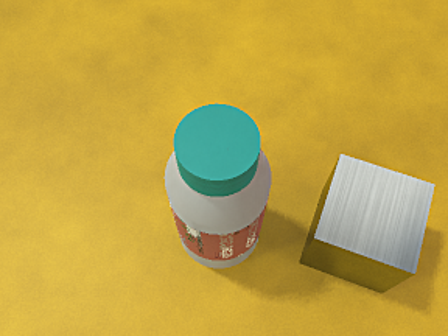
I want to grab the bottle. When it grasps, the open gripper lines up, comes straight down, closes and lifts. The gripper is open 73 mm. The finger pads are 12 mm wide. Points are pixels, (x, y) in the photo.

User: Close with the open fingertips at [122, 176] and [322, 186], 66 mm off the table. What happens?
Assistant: It's held firmly, and lifts cleanly.
